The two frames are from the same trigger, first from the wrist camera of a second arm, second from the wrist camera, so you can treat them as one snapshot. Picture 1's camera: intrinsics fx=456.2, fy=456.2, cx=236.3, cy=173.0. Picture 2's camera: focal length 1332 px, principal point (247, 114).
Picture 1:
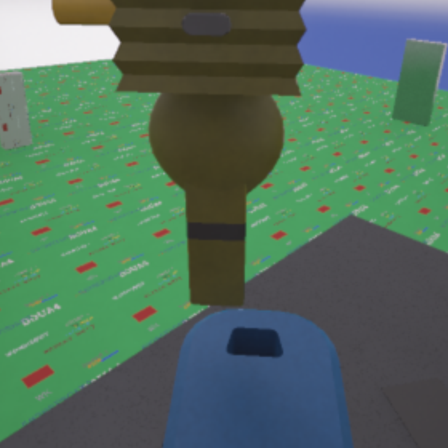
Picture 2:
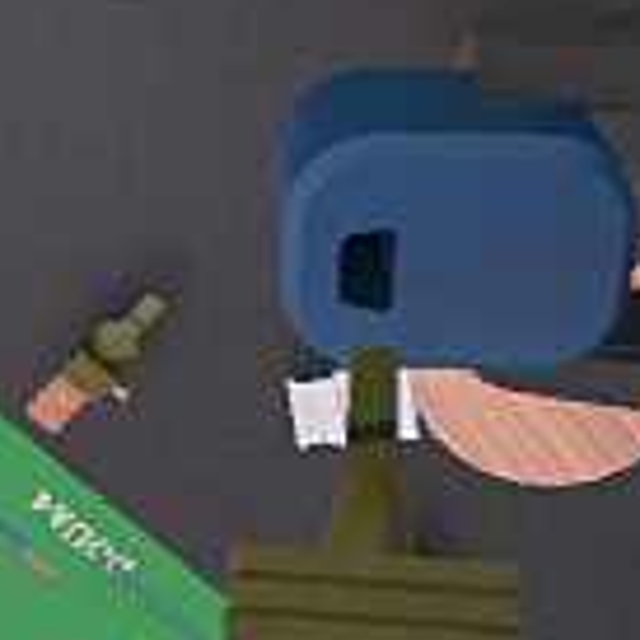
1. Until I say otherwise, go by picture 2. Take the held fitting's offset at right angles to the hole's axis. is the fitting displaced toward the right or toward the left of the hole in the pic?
toward the left

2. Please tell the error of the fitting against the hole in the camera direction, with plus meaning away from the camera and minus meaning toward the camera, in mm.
+5 mm

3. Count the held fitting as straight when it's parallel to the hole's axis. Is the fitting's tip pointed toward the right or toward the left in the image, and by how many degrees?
Toward the right, 5°

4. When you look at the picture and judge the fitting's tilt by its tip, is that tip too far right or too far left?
The tip is too far right.
